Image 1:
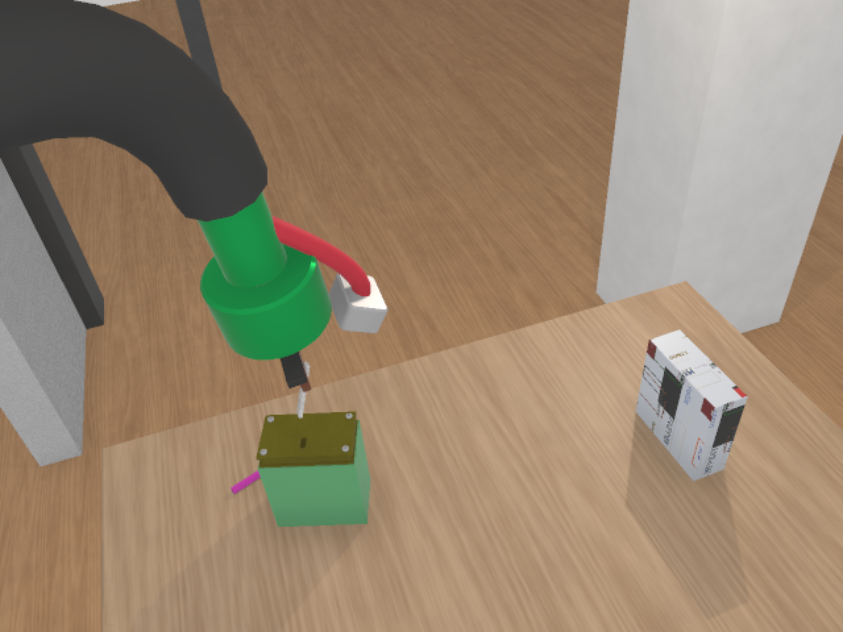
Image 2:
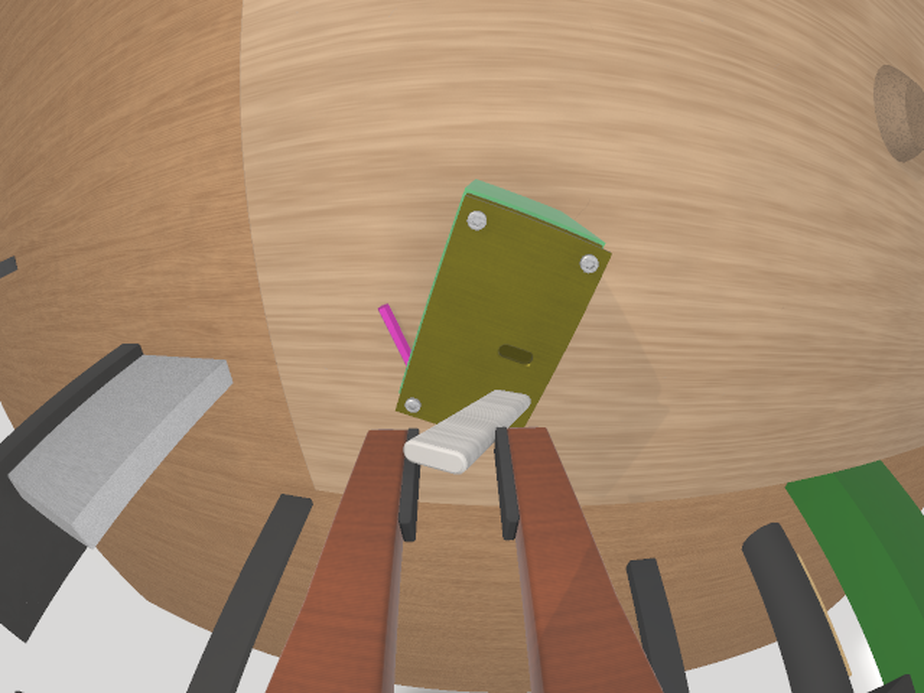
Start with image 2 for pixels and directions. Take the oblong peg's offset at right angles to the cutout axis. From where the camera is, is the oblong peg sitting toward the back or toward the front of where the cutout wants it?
front
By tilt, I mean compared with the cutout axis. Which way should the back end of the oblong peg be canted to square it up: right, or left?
It should be canted right.
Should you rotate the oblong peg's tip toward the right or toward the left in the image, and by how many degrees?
Toward the left, 15°
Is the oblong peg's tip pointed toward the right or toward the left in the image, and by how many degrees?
Toward the right, 15°
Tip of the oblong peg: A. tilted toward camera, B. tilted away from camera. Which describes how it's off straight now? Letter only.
B
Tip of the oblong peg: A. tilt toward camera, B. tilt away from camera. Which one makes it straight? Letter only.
A
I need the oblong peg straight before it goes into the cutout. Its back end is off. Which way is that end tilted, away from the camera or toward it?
Toward the camera.
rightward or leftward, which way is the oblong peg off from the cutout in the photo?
leftward
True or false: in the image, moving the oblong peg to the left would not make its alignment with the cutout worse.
False
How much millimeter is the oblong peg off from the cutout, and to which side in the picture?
2.4 mm to the left
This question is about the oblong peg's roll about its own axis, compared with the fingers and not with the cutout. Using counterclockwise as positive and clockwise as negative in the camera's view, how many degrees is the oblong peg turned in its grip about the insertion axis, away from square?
-7°
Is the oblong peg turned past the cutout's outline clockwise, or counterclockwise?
counterclockwise
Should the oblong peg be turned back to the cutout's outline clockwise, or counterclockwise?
clockwise
